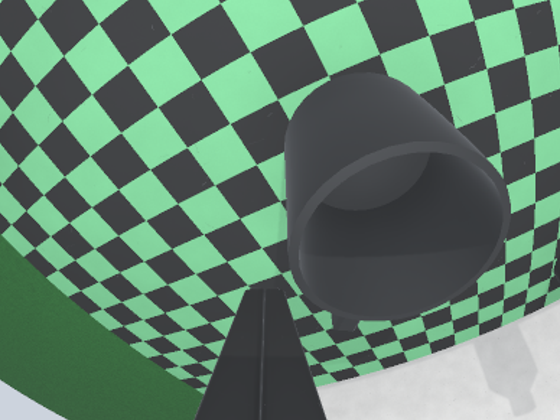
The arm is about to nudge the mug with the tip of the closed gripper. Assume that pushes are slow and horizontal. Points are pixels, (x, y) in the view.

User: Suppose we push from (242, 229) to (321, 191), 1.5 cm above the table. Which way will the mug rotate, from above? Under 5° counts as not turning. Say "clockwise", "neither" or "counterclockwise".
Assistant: neither

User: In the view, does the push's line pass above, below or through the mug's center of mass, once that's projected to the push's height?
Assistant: Through it

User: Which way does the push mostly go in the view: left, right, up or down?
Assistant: right
